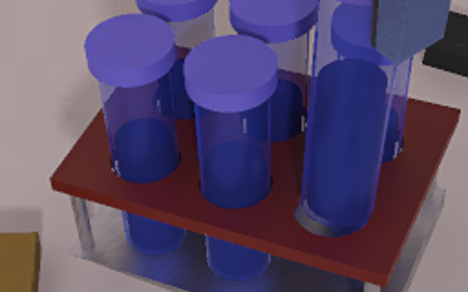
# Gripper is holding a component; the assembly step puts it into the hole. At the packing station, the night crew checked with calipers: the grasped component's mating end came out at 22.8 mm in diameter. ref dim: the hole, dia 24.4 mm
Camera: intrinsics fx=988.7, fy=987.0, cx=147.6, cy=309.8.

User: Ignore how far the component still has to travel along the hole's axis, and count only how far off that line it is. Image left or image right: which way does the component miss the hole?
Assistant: Image right

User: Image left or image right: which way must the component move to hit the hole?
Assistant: Image left

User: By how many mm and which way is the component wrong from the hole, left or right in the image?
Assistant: 1.4 mm right

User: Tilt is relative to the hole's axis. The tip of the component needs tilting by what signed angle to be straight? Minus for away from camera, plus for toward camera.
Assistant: -2°

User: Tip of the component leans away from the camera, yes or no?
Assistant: No

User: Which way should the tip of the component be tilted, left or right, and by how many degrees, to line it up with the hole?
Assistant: Right, 2 degrees

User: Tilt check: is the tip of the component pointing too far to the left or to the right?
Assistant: left
